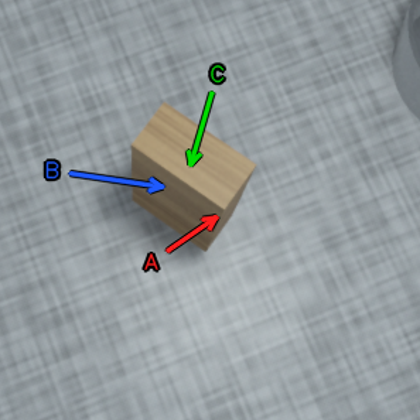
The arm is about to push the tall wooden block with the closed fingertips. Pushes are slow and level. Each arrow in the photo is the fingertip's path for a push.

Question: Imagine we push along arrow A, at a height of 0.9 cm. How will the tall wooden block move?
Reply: It slides, and turns counterclockwise by about 20° (seen from above).
